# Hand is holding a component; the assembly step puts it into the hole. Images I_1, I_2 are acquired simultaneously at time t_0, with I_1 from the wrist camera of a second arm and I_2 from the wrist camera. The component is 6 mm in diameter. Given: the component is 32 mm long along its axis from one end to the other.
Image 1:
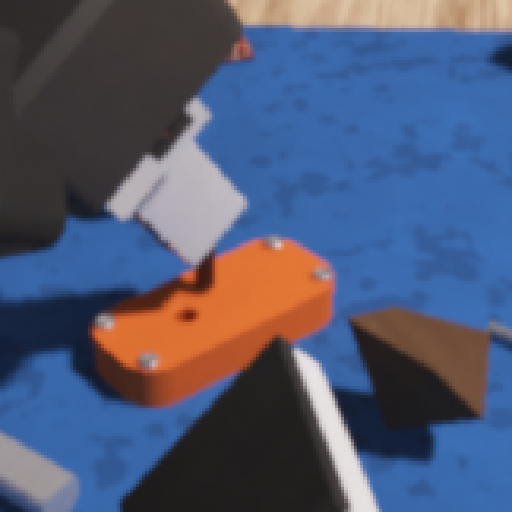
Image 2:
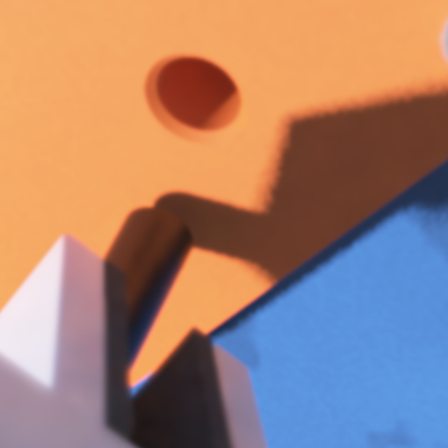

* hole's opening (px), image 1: (184, 314)
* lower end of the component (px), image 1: (204, 283)
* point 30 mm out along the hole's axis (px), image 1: (181, 224)
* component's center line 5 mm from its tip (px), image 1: (204, 268)
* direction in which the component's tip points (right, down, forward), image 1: [0.07, 0.78, 0.62]
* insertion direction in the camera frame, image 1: [0.09, 0.77, 0.63]
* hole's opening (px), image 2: (195, 100)
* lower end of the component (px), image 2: (158, 234)
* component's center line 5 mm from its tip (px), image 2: (135, 277)
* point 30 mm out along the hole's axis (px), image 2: (38, 390)
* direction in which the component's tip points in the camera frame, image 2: [0.38, -0.74, 0.55]
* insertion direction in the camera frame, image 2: [0.37, -0.74, 0.56]
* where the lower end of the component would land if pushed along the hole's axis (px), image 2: (168, 215)
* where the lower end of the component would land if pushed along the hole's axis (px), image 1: (204, 290)
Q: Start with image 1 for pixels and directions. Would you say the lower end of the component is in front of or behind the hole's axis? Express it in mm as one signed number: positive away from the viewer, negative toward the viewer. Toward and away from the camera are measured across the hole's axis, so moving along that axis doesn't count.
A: 10.8
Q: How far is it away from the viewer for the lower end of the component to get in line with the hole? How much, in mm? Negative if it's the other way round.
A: -10.8
